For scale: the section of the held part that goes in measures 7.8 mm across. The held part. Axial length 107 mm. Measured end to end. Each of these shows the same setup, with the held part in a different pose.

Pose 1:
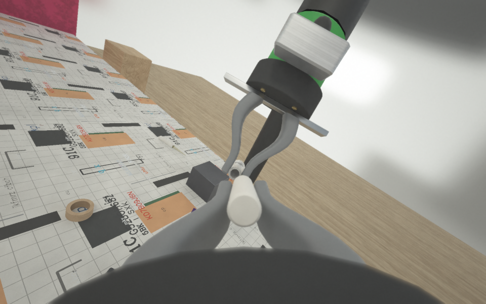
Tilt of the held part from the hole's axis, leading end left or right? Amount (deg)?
0.7° left
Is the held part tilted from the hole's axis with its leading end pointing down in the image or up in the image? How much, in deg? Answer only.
0.9° up
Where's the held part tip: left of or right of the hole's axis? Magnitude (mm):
7 mm right
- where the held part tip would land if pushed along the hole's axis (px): [242, 175]

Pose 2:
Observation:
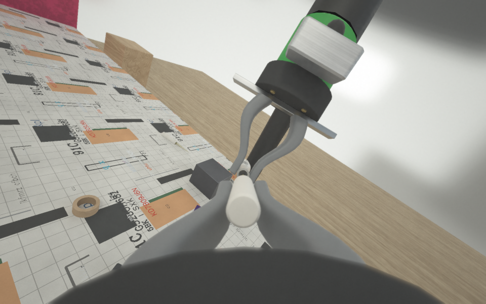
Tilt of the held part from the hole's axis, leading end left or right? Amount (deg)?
0.0°
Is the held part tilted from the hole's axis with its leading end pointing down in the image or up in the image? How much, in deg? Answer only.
0.0°
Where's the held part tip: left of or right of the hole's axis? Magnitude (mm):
0 mm
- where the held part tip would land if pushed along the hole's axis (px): [243, 174]

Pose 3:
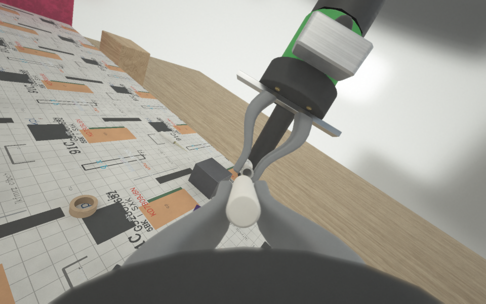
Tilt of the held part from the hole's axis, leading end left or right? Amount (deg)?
0.9° right
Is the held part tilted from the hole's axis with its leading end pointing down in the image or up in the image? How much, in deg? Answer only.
0.0°
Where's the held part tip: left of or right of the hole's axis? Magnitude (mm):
4 mm left
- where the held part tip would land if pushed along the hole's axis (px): [243, 175]

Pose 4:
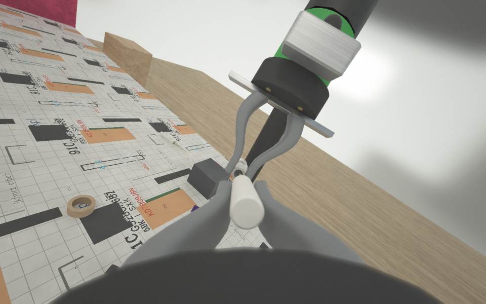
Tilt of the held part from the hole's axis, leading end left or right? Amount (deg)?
2.3° left
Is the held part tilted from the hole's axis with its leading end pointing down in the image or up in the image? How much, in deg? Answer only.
0.9° up
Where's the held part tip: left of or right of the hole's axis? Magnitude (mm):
2 mm right
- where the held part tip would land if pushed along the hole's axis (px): [240, 174]

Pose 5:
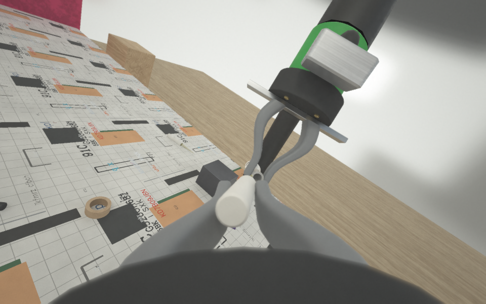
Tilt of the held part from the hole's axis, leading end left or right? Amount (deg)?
6.9° right
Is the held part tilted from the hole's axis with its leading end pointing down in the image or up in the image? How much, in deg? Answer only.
0.0°
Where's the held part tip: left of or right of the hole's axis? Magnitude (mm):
6 mm left
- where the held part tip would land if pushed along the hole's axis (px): [251, 173]
